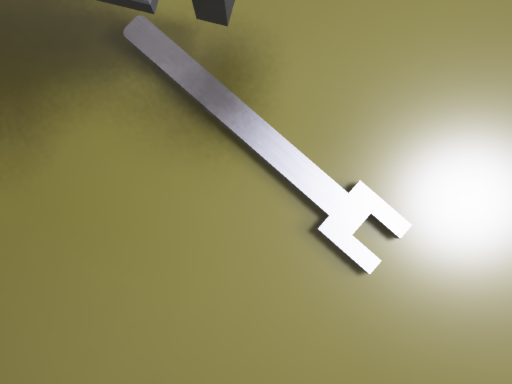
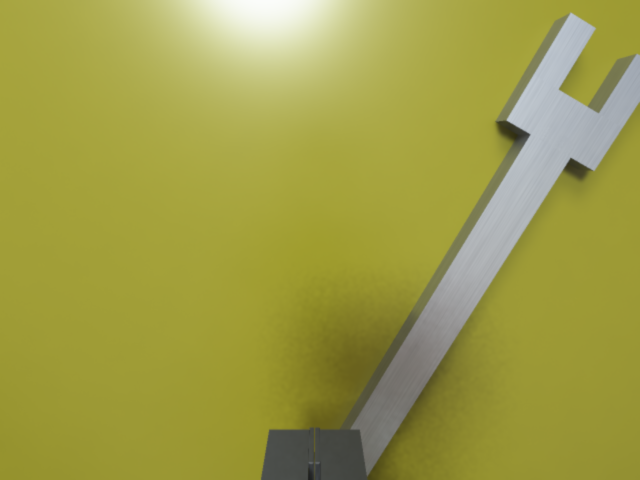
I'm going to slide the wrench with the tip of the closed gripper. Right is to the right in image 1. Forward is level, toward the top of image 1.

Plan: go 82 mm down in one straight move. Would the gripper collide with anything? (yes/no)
yes
